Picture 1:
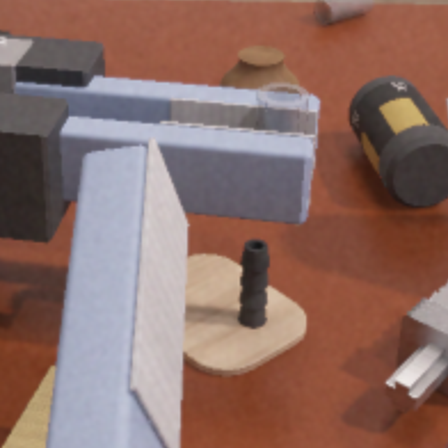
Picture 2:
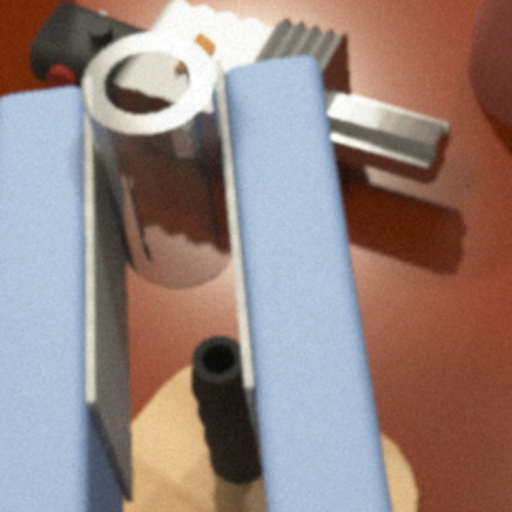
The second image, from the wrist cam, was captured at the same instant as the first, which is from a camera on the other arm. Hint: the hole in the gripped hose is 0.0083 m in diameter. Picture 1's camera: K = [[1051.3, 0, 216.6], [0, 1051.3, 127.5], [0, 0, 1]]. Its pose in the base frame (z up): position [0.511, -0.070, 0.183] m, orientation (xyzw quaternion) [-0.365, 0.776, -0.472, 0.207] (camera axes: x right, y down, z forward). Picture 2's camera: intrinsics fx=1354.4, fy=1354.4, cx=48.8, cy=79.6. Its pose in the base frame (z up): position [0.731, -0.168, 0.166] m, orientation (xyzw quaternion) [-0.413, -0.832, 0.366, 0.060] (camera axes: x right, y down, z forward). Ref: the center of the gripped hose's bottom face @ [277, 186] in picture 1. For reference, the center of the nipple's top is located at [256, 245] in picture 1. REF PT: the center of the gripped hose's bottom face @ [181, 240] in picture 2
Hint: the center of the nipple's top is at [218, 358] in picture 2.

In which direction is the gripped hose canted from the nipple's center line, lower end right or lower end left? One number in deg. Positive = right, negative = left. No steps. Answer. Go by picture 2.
-1

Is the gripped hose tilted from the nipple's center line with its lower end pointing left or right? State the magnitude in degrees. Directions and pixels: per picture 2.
Left, 1 deg

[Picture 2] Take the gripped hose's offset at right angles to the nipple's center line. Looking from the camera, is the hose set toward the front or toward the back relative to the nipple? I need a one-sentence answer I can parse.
It is set toward the back.

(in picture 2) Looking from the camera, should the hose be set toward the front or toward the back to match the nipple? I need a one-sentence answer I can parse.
It should be set toward the front.

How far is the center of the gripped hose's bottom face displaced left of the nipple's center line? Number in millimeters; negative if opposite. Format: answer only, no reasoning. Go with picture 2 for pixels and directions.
1.2

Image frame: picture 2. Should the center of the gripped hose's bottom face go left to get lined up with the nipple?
No
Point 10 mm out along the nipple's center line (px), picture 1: [257, 213]
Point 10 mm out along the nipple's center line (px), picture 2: [208, 312]
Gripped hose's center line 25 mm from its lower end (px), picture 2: [148, 90]
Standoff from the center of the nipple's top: 17.6 mm
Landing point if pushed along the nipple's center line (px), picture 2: [200, 326]
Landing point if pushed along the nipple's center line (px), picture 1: [274, 243]
